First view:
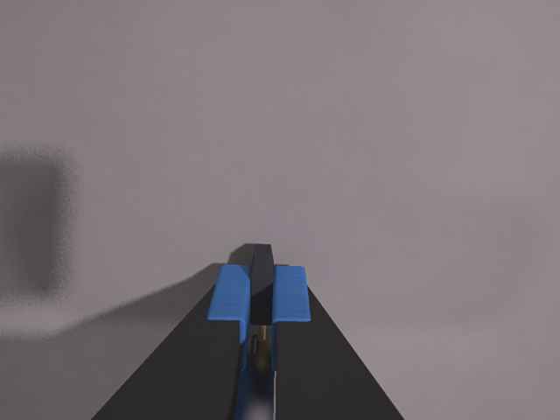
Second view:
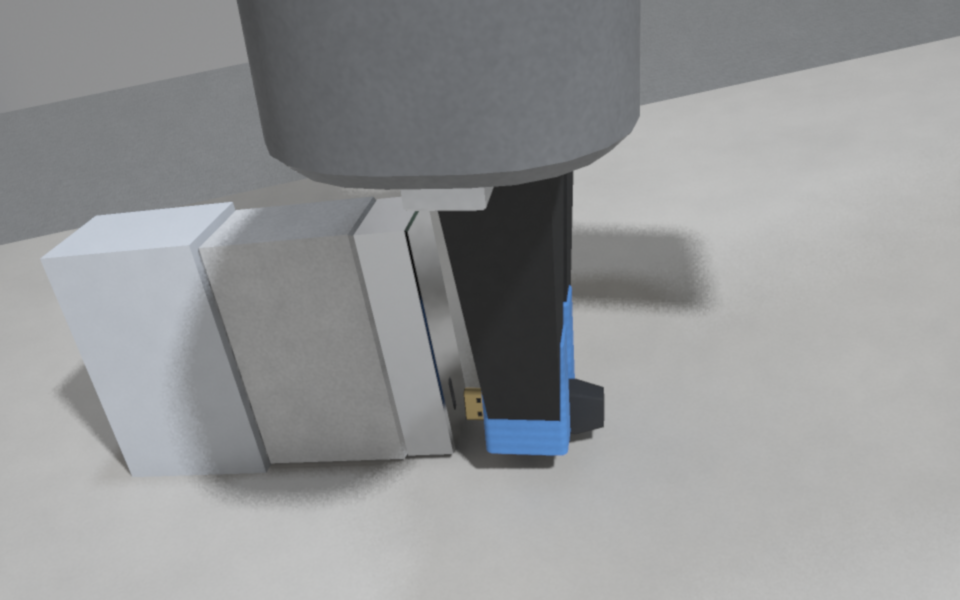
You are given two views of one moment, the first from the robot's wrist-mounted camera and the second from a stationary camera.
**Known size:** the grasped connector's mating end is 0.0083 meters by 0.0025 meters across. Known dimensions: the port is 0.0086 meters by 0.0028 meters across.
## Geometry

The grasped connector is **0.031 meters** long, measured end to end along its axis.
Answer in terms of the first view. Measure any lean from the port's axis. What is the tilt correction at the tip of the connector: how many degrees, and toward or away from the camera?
5.1° away from the camera
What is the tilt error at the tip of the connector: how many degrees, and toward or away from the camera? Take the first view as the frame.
5.1° toward the camera
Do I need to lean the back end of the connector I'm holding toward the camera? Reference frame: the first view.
Yes.
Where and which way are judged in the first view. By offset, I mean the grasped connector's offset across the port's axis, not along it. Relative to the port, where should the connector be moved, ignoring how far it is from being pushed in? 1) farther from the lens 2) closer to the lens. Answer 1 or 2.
2
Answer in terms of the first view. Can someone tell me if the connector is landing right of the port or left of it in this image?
It's landing right of it.
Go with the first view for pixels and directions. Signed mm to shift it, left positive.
2.1 mm
